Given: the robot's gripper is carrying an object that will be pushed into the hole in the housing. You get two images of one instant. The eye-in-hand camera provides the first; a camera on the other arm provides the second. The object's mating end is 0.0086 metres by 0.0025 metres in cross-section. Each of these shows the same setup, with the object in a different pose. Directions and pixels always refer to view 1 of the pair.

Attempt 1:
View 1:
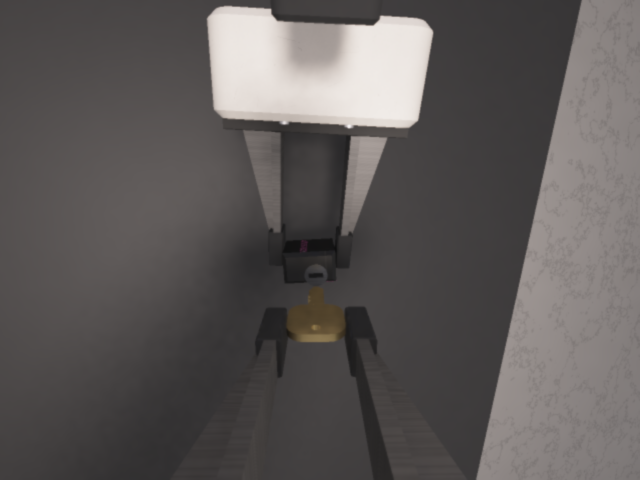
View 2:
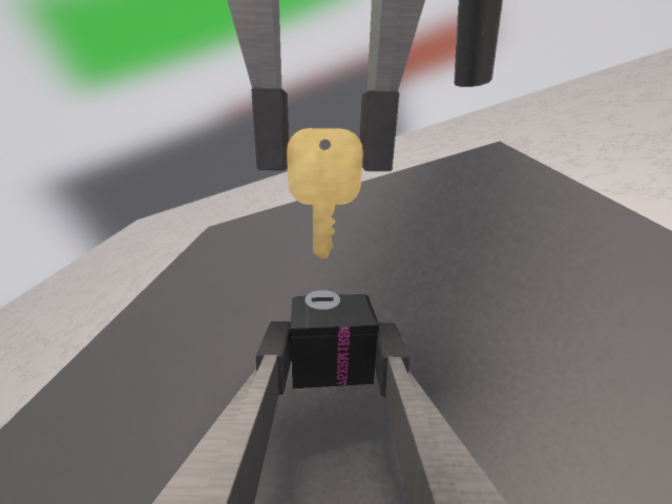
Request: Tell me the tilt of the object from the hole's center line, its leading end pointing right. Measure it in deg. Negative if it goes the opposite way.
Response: -0.2
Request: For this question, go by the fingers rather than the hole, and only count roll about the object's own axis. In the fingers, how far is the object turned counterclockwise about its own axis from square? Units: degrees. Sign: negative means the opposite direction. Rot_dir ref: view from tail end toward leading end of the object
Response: 0.0
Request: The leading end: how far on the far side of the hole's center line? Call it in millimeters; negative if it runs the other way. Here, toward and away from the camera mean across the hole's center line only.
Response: 0.1
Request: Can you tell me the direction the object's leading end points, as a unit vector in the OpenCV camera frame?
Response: [0.00, -0.23, 0.97]

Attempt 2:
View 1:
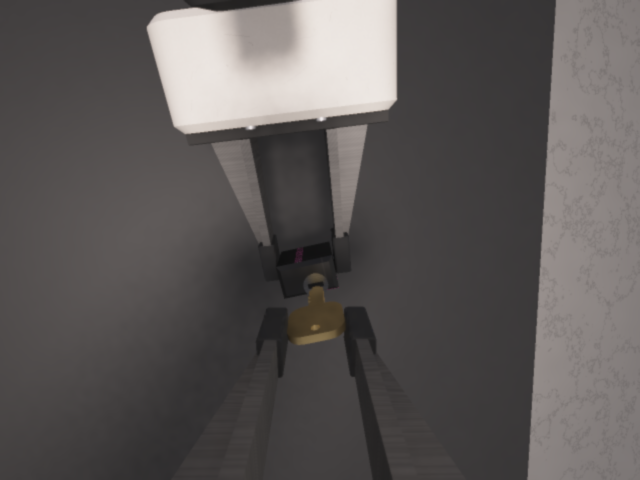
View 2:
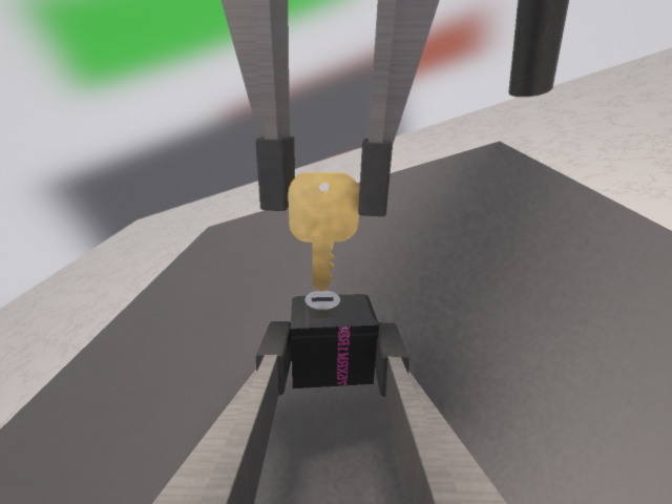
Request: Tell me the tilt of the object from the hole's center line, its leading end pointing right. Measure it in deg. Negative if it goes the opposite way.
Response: 0.0
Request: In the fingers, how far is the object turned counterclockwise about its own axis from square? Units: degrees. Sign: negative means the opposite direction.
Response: 12.0
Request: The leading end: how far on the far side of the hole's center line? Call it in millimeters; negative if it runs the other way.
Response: 0.0
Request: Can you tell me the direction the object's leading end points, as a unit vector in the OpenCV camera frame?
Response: [0.00, -0.23, 0.97]

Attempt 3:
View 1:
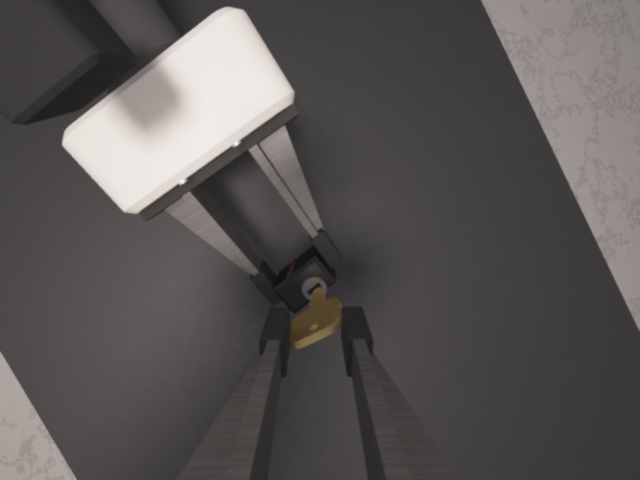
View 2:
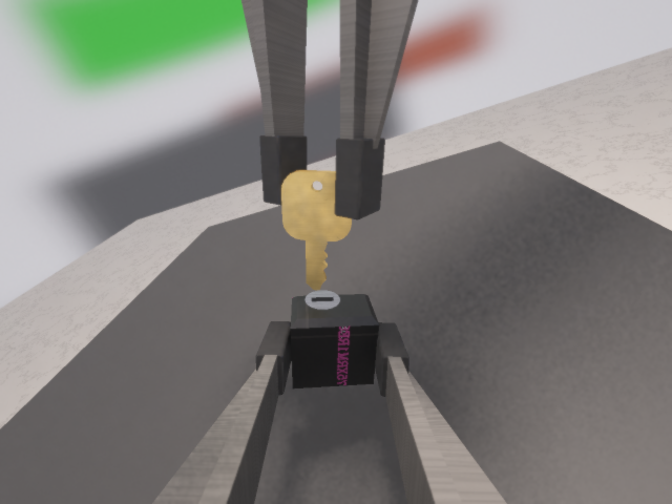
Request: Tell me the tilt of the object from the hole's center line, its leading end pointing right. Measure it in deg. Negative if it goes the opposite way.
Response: 0.0
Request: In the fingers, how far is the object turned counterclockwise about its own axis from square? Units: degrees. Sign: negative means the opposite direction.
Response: 28.1
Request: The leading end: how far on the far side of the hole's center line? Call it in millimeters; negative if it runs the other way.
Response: -1.7
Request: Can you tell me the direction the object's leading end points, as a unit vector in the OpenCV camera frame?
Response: [0.02, -0.20, 0.98]

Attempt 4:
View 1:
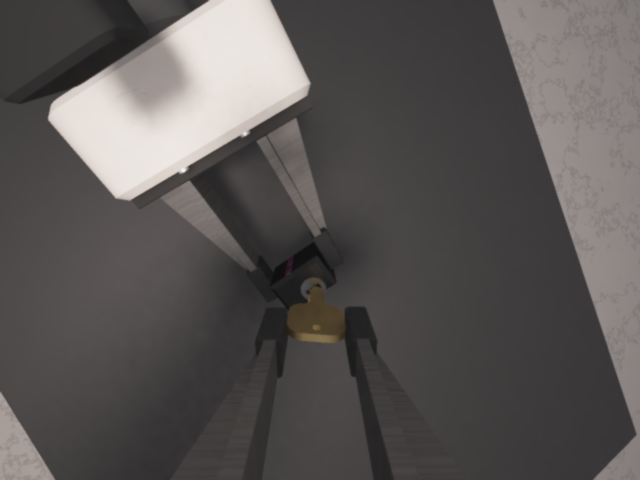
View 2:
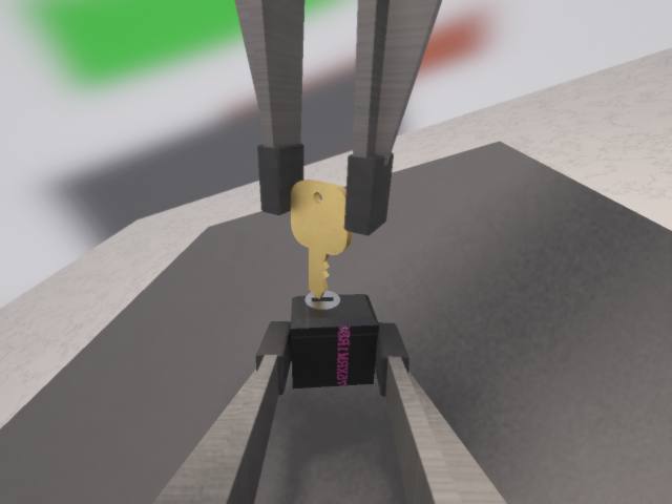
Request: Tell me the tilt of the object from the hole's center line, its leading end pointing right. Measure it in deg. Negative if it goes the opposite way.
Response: 1.3
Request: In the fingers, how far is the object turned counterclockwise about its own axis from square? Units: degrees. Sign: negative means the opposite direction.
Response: -5.6
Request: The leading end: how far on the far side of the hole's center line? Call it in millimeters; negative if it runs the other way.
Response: -1.2
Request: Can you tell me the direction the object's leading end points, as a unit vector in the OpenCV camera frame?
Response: [0.00, -0.23, 0.97]

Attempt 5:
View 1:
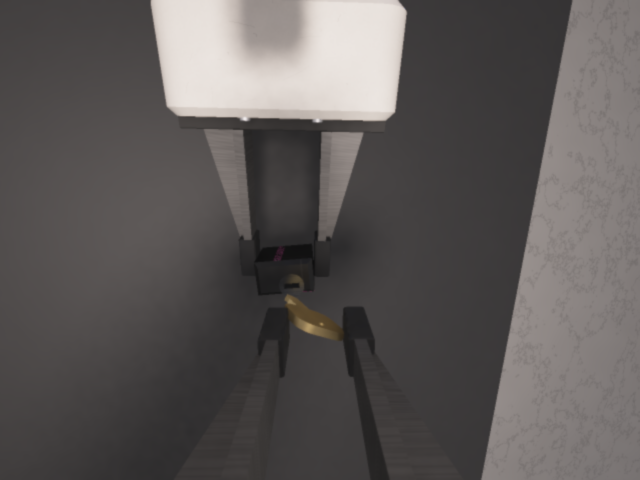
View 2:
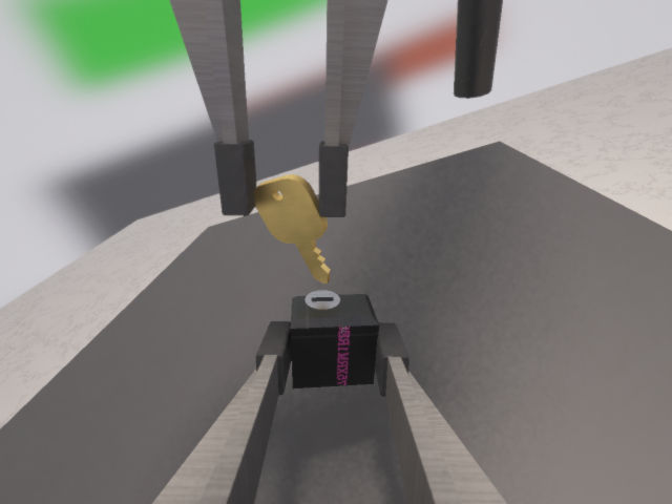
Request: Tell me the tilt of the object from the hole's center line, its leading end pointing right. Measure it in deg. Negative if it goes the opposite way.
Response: -22.5
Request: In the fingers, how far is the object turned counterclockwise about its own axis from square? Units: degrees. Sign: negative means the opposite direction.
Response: -25.8
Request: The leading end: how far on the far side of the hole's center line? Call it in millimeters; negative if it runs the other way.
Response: 4.1
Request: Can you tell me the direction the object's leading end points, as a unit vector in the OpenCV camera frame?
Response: [-0.41, -0.11, 0.91]

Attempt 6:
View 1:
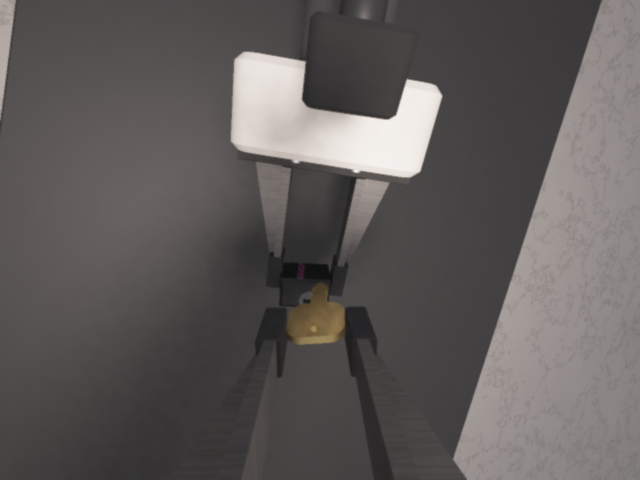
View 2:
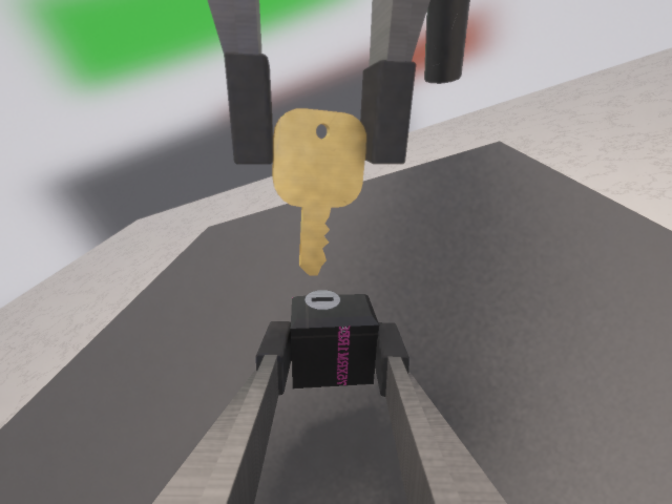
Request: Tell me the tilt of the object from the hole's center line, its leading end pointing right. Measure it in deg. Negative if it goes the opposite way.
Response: 3.6
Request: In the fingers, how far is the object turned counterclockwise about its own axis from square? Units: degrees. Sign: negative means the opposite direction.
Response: 6.3
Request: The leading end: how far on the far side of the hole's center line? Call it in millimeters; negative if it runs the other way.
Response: -23.1
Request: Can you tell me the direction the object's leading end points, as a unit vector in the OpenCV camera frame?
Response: [0.06, -0.30, 0.95]
